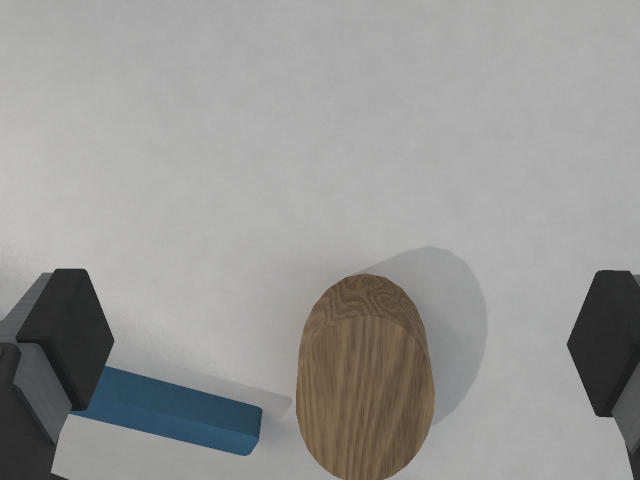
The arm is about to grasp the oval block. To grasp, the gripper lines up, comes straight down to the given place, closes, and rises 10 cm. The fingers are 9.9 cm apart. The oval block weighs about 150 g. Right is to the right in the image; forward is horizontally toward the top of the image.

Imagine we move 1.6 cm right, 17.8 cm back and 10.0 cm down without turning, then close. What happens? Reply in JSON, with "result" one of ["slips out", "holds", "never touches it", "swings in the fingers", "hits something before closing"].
{"result": "holds"}

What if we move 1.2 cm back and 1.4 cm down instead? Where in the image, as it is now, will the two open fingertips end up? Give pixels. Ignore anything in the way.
[133, 300] and [544, 302]

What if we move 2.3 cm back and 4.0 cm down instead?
[167, 261] and [508, 262]

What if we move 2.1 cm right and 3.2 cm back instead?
[220, 397] and [628, 401]

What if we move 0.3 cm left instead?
[88, 307] and [562, 310]

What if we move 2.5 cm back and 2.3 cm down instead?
[153, 308] and [522, 310]
